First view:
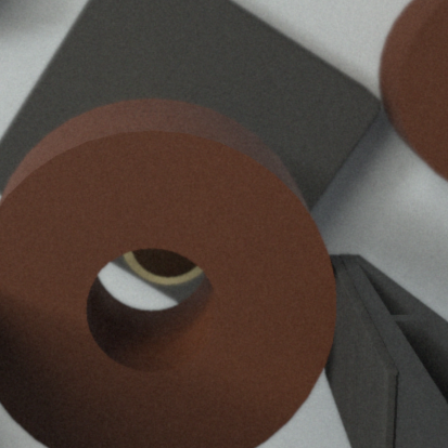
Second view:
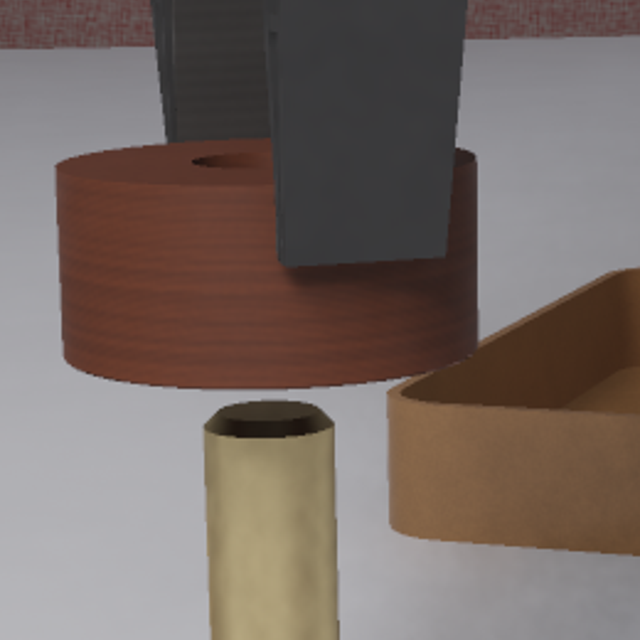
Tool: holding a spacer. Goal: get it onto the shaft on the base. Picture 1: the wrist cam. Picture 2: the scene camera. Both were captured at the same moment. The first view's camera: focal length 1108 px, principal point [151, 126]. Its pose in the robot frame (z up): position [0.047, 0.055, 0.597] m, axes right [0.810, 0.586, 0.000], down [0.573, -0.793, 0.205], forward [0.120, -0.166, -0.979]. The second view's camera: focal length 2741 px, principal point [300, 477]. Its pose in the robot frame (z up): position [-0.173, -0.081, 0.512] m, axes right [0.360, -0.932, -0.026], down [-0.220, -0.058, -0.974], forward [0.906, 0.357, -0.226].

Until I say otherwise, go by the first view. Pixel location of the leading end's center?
[151, 256]
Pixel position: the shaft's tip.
[168, 241]
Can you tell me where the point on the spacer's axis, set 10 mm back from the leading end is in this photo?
[151, 283]
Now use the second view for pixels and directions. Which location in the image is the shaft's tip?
[268, 410]
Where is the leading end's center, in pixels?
[270, 350]
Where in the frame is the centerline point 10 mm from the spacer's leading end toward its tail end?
[268, 249]
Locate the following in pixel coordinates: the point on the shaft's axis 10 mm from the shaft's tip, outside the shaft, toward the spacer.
[265, 311]
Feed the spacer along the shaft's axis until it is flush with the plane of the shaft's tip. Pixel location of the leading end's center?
[272, 414]
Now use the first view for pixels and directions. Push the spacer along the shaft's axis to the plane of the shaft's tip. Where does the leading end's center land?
[151, 240]
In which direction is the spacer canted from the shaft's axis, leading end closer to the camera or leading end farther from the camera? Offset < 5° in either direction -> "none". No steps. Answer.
none
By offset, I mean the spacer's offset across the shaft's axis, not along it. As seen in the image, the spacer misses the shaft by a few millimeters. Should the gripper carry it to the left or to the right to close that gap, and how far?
To the right, 2.3 mm
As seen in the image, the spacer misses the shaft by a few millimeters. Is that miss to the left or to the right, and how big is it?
To the left, 2.3 mm
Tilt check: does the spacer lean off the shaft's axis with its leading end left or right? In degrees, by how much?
0°
